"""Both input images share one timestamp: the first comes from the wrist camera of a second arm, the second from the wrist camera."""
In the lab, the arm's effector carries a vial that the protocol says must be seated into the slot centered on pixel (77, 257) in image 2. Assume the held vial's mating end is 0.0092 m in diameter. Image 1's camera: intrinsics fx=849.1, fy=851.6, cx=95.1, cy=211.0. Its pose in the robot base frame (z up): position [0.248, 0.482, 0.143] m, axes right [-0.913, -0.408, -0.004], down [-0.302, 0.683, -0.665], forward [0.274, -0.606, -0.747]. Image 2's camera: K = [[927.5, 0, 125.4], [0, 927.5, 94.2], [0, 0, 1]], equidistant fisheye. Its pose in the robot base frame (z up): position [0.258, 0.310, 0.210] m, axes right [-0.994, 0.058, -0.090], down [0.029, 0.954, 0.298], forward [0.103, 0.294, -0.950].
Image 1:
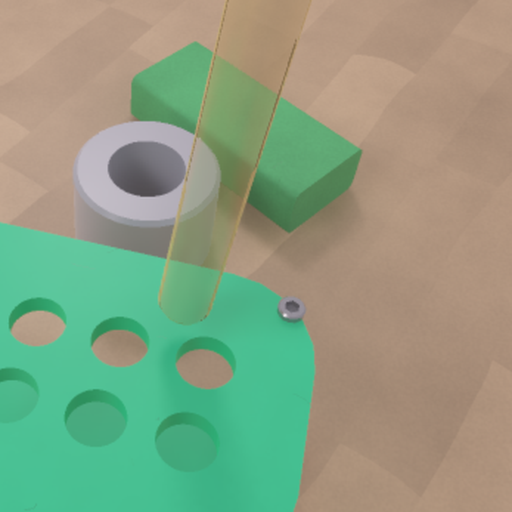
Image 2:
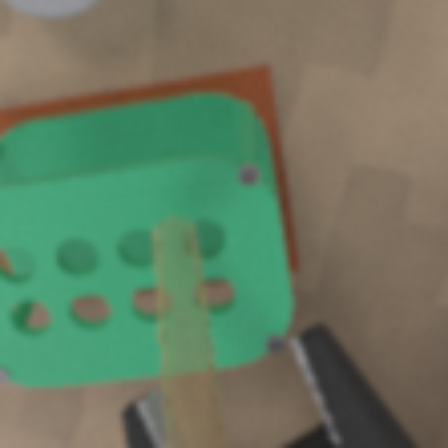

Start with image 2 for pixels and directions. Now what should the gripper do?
Tilt the vial's rear end 5 degrees left, pivoting on its tip. Move the vial 0.0207 m left and 0.0146 m to the far side. Then guide it straight in.
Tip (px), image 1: (184, 303)
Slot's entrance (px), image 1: (37, 321)
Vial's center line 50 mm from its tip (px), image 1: (243, 87)
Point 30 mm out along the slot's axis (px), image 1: (26, 207)
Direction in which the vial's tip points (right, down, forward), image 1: [-0.06, 0.61, 0.79]
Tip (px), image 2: (174, 232)
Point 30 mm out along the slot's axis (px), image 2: (56, 323)
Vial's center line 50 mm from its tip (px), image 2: (188, 364)
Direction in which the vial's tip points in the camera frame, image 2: [0.00, -0.32, 0.95]
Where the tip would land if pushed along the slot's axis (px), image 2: (175, 220)
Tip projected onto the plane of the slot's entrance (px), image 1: (181, 326)
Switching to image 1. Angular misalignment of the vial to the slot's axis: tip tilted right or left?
Left
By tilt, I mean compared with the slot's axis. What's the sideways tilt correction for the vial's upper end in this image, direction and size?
Left, 4°
